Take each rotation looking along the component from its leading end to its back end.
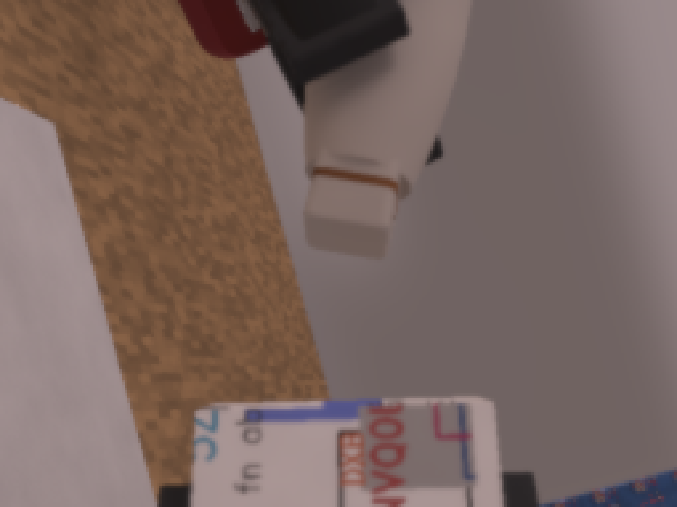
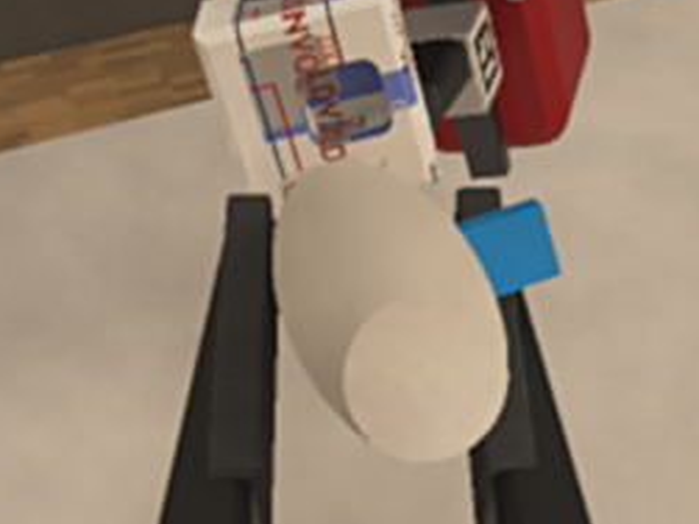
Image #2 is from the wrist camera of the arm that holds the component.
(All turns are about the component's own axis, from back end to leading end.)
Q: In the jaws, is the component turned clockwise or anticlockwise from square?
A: clockwise
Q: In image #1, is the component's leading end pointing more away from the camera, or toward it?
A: toward
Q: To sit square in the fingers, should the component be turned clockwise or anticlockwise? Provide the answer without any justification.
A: anticlockwise
